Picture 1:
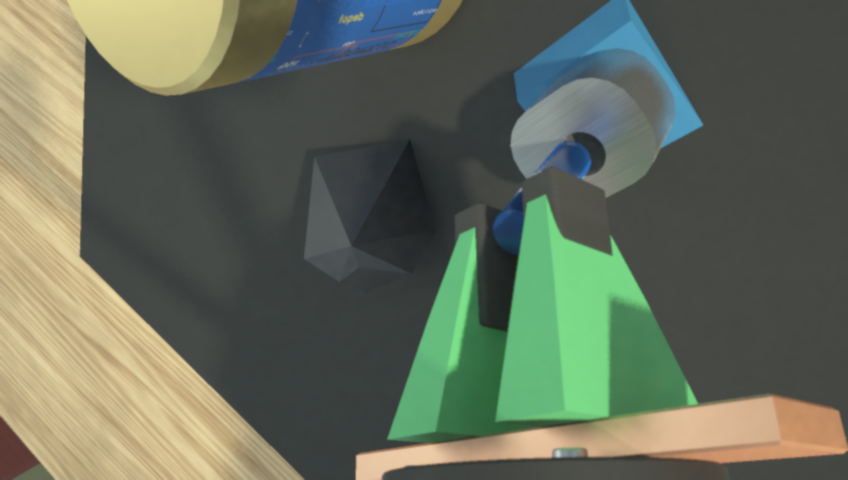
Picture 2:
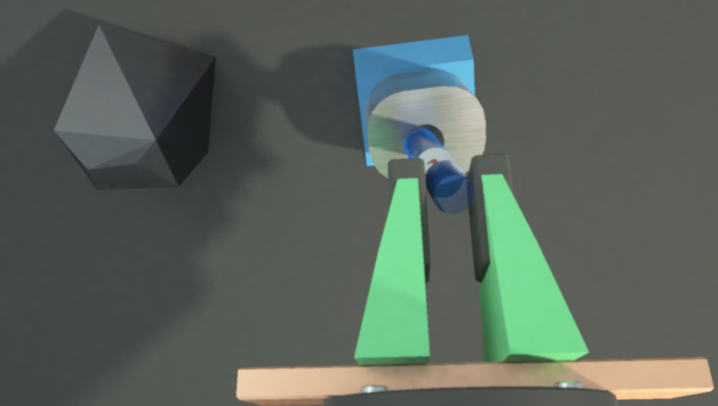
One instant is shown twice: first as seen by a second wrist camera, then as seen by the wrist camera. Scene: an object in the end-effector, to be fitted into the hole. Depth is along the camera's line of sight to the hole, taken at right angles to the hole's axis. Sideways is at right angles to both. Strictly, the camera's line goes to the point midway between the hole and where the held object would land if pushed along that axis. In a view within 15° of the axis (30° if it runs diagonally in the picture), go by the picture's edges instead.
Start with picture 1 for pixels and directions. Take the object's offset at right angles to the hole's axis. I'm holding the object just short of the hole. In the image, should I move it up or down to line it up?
up

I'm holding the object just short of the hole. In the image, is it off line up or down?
down

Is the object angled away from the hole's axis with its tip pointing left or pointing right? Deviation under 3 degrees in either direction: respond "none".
none

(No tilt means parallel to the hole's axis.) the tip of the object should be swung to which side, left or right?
right

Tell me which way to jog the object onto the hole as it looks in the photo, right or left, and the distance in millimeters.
Right, 1.9 millimeters

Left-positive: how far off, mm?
1.9 mm

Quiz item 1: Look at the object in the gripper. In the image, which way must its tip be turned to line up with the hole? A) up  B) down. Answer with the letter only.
A

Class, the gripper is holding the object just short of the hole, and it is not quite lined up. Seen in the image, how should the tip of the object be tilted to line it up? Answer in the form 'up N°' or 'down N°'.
up 5°

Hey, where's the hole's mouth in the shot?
(582, 154)

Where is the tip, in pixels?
(571, 158)

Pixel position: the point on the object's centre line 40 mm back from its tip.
(517, 231)

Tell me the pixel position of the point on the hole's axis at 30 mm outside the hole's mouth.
(538, 214)

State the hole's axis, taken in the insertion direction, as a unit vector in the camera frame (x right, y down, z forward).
[0.47, -0.50, 0.73]

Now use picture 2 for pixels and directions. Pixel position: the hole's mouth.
(425, 142)

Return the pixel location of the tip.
(418, 143)

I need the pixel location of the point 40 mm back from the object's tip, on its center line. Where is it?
(454, 194)

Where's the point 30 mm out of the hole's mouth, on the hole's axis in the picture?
(440, 183)

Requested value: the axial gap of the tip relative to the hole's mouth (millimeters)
1.7 mm

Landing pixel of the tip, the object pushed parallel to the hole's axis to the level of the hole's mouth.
(418, 141)

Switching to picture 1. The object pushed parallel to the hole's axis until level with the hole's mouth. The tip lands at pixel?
(574, 155)
